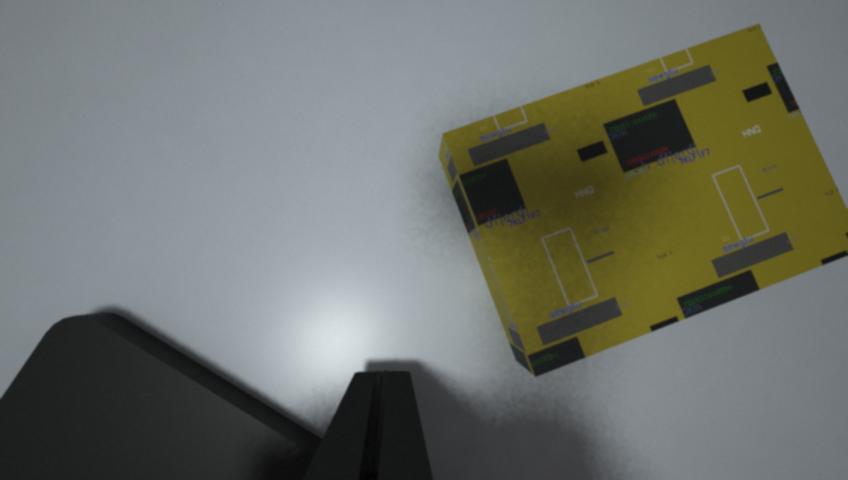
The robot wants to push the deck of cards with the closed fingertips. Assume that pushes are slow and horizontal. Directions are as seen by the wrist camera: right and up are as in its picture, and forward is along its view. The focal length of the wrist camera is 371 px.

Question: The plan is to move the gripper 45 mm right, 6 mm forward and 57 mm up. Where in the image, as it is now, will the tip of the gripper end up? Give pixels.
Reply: (529, 184)

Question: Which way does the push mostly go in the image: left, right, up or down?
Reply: up

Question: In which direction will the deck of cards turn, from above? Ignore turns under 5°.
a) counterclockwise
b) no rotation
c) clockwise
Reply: c
